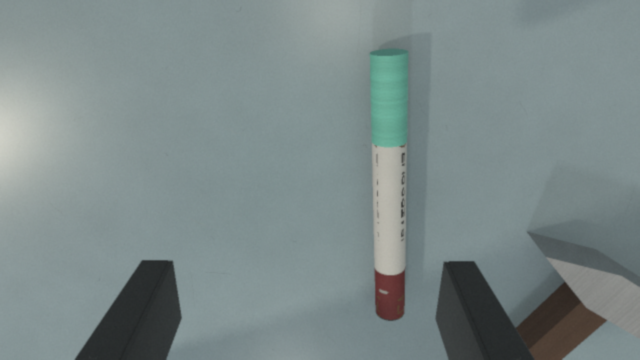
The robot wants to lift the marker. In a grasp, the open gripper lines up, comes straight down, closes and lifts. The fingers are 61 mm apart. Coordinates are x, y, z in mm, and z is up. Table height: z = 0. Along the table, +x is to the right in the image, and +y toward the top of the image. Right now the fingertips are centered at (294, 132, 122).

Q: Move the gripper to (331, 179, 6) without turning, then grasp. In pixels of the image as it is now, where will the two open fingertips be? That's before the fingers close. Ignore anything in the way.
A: (328, 18) and (475, 20)

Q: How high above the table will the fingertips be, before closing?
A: 6 mm

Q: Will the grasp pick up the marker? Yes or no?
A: No

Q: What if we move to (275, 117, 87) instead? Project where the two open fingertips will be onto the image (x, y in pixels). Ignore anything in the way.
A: (153, 256) and (348, 257)

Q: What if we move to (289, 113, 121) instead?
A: (169, 347) and (410, 348)

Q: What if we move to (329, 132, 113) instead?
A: (327, 266) and (569, 267)
